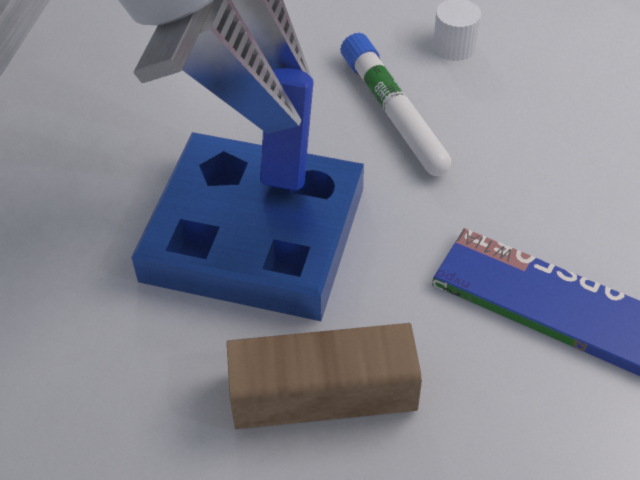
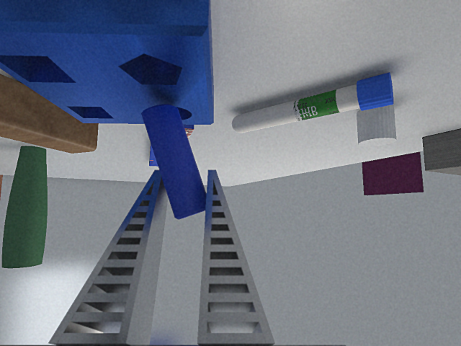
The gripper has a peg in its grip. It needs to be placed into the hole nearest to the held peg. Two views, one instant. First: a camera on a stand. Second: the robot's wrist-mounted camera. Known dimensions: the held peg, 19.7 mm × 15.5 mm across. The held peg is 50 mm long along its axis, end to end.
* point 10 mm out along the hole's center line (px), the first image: [311, 171]
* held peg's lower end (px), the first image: [282, 182]
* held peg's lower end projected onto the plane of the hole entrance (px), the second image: [157, 104]
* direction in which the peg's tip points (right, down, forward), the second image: [-0.33, -0.94, 0.10]

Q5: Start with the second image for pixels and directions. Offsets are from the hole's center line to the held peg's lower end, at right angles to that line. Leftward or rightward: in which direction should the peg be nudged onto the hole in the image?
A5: Rightward

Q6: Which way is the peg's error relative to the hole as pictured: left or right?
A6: Left
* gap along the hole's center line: 4 mm
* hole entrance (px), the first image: [312, 186]
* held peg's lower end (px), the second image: [157, 113]
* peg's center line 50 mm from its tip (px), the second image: [190, 214]
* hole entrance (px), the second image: [172, 113]

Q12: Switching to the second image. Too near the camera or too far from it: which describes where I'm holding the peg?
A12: Too near the camera.
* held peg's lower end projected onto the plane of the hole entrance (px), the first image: [282, 189]

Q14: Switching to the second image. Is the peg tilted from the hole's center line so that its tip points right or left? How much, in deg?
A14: left, 19°

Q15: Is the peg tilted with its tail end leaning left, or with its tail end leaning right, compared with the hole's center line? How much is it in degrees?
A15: right, 19°
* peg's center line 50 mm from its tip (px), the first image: [290, 77]
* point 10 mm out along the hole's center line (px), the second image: [171, 132]

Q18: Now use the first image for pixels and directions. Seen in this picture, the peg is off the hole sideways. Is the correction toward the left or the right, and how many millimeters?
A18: Toward the right, 13 mm
